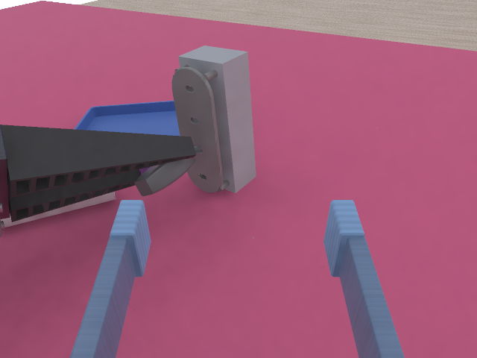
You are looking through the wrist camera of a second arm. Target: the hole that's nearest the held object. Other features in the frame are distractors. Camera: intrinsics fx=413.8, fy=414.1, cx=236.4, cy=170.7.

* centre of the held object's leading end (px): (197, 148)
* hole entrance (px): (198, 150)
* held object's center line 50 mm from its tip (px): (150, 183)
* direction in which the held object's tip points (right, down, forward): [0.50, -0.46, 0.73]
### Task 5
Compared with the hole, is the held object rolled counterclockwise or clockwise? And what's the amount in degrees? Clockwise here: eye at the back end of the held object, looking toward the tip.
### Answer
Can't tell exactly from this view: somewhere between 19° counterclockwise and 62° counterclockwise. A closer look or another angle would help.
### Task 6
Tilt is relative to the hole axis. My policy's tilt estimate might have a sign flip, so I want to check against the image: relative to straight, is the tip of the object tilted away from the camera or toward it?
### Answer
The tip is tilted away from the camera.
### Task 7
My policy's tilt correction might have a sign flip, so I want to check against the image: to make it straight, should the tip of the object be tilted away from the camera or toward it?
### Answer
The tip should be tilted toward the camera.
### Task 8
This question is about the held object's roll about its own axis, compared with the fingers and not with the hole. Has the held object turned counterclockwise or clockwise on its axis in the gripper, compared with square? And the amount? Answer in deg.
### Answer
Can't tell exactly from this view: somewhere between 52° clockwise and 10° clockwise. A closer look or another angle would help.
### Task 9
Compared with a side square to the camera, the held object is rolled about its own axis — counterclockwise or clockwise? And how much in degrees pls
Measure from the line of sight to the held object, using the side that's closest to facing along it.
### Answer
Unclear from this view: probably between 36° clockwise and 6° counterclockwise. I'd look again from closer, or from another side.
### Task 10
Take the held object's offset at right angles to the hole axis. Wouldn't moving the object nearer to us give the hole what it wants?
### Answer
No
